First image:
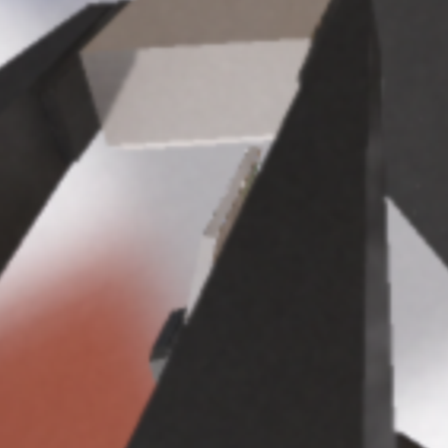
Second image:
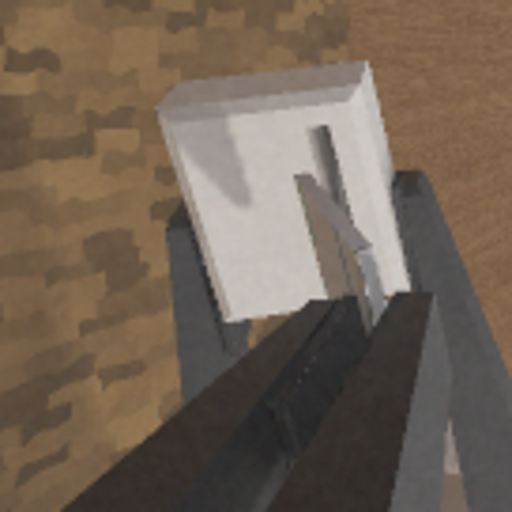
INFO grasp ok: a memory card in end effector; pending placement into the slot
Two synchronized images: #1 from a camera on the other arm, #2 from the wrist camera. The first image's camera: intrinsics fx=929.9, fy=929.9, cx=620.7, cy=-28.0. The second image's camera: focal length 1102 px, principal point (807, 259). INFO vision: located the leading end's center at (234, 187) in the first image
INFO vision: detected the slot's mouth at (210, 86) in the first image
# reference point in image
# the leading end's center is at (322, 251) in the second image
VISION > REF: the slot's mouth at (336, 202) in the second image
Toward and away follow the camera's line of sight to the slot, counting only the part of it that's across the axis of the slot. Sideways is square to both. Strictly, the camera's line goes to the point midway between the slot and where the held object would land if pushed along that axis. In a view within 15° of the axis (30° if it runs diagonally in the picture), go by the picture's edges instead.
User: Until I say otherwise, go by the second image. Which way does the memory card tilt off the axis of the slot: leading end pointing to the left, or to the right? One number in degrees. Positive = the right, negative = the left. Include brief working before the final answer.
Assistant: Leading end at (322, 251)
20 mm back along its center line: (360, 303)
If it were straight, that would be at (302, 316)
The difference has a component of 51.5 px to the right
At about 8.39 px/mm, that's 51.5 / 8.39 = 6.1 mm
Its tail end leans asin(6.1 / 20) = 18° that way, so its leading end points to the left
Answer: -18
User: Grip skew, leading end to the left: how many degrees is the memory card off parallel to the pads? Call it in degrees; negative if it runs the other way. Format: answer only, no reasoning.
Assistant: 32
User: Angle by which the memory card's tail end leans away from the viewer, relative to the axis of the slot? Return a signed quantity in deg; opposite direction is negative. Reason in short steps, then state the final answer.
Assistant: Leading end at (322, 251)
20 mm back along its center line: (360, 303)
If it were straight, that would be at (302, 316)
The difference has a component of 22.0 px toward the viewer
At about 7.0 px/mm, that's 22.0 / 7.0 = 3.1 mm
Its tail end leans asin(3.1 / 20) = 9° that way, so its leading end points away from the viewer
Answer: -9
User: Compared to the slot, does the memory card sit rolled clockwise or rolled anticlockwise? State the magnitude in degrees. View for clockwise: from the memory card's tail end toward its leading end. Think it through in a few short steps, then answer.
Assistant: Across its leading end, its midline runs from (314, 253) to (329, 249)
Matched to the slot, that would run from (314, 253) to (329, 249)
So it's rolled about 0°
Answer: 0°
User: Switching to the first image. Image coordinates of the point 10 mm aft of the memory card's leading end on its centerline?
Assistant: (224, 236)
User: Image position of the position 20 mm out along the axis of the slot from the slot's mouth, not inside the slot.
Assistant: (235, 194)
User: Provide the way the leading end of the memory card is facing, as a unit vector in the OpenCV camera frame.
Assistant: [0.31, -0.88, -0.35]
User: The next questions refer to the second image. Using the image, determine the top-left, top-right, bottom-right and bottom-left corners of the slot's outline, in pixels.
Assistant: (305, 127), (328, 124), (366, 272), (344, 276)
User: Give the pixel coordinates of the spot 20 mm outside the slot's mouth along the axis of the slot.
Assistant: (321, 255)
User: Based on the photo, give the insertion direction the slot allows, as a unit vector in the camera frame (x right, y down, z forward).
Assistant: [-0.26, -0.42, 0.87]
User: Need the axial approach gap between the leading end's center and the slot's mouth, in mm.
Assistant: 18.7
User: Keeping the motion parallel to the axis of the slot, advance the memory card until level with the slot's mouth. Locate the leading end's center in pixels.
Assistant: (336, 202)
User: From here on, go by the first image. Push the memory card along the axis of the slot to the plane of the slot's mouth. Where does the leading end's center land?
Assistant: (210, 86)
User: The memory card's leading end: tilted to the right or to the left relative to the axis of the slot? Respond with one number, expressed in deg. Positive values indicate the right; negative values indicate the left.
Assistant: 18
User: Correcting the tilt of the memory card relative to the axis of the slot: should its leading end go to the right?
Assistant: No
